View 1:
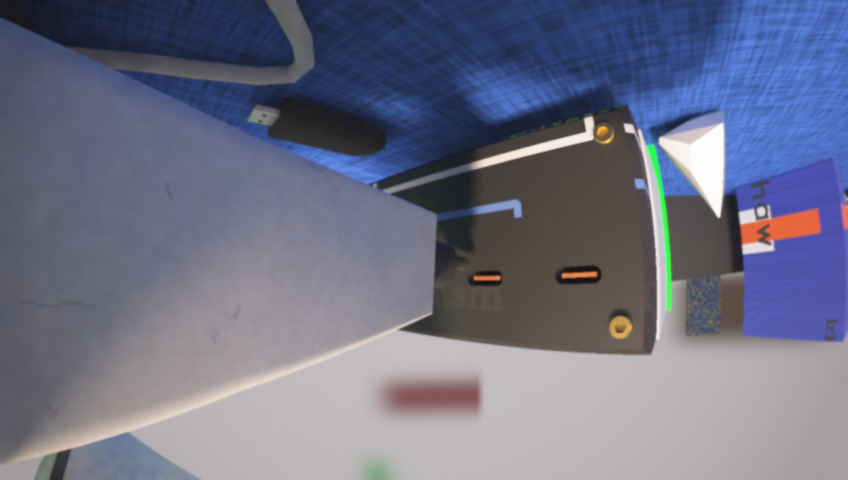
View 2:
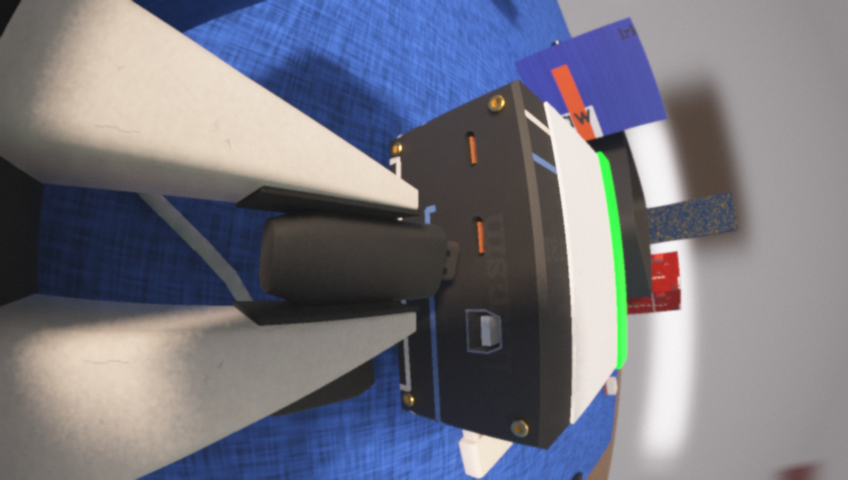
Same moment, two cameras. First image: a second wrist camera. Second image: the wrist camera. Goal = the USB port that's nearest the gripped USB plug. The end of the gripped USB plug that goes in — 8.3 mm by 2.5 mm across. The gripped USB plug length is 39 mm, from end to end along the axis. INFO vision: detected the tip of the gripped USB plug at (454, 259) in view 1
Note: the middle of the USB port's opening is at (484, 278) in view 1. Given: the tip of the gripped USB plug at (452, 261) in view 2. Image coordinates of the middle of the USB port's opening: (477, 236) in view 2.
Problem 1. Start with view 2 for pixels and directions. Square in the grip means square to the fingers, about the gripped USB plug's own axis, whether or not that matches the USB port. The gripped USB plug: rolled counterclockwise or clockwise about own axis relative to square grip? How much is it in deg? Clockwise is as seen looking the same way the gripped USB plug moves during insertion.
clockwise, 12°
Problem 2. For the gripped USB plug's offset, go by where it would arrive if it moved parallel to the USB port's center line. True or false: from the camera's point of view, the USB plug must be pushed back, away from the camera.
False
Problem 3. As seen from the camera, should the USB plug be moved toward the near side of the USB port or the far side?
near
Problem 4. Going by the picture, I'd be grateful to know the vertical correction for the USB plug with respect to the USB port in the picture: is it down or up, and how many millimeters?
Up, 5.4 mm
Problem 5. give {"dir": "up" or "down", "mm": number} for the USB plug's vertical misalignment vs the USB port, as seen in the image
{"dir": "down", "mm": 5.4}
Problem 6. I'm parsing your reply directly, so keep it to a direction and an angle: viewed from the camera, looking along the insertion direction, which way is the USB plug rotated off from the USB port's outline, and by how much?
clockwise 18°
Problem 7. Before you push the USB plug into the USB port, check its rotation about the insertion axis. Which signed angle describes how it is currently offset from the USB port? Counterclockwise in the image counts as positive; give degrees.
-18°
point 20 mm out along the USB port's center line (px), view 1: (415, 282)
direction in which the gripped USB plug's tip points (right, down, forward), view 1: [0.70, 0.08, 0.71]
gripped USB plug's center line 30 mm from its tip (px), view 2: (322, 258)
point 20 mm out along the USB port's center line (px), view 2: (408, 229)
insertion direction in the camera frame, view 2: [0.70, 0.08, 0.71]
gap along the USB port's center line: 4.0 mm
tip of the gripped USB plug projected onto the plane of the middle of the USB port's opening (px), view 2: (464, 261)
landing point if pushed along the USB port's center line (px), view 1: (465, 260)
